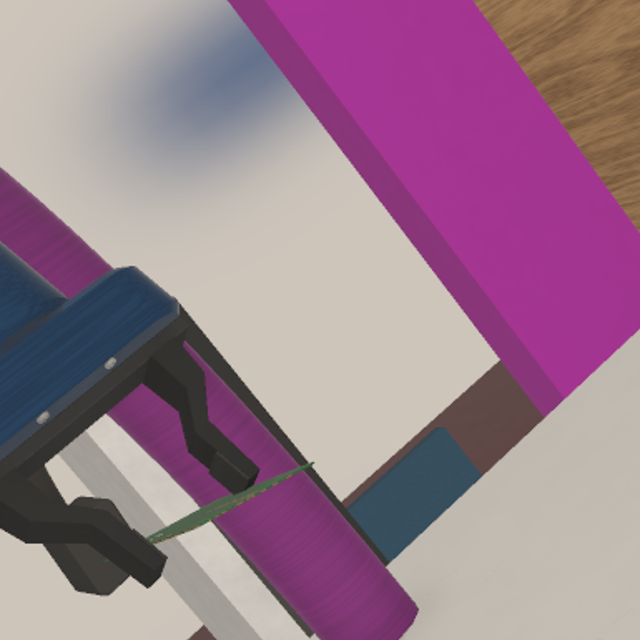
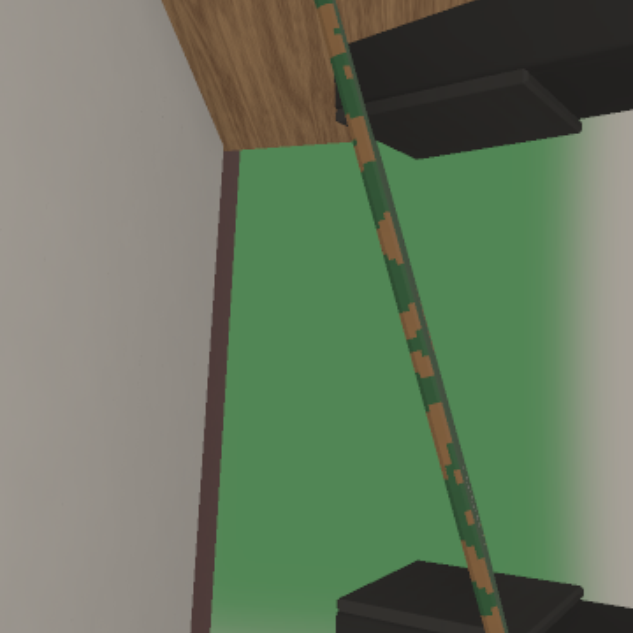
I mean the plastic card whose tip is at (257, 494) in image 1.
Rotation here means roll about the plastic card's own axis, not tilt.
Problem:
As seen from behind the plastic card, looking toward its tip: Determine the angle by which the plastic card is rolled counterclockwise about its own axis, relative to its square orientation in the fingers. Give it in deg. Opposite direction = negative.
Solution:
15
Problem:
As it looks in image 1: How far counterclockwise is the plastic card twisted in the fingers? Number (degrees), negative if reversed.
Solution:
-15
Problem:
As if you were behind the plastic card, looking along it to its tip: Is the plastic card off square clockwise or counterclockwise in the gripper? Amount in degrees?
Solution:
Counterclockwise, 15°
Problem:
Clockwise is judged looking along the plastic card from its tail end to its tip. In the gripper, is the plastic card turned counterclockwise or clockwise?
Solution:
Counterclockwise
